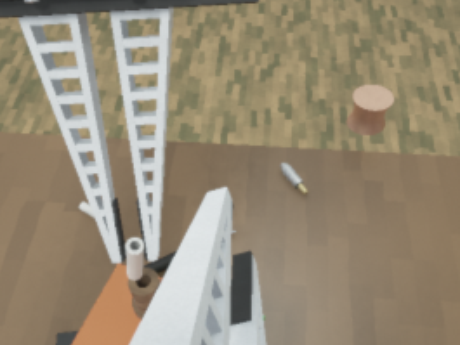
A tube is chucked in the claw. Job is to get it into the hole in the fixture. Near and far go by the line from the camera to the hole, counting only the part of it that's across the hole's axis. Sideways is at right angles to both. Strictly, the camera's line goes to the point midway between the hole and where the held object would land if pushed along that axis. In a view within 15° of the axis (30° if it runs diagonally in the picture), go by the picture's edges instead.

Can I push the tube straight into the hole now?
Not yet. Swing the tube's tail end 5.1° to the left and 15.4° further from the camera, pivoting on its lower end. Shift the tube 2.8 mm to the right and 1.9 mm further from the camera. Then guide it straight in.
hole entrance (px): (143, 281)
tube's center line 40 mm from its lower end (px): (134, 249)
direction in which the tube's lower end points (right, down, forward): [-0.19, 0.36, 0.91]
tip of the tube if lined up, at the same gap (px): (139, 268)
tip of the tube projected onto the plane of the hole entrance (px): (139, 286)
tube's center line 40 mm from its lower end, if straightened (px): (119, 231)
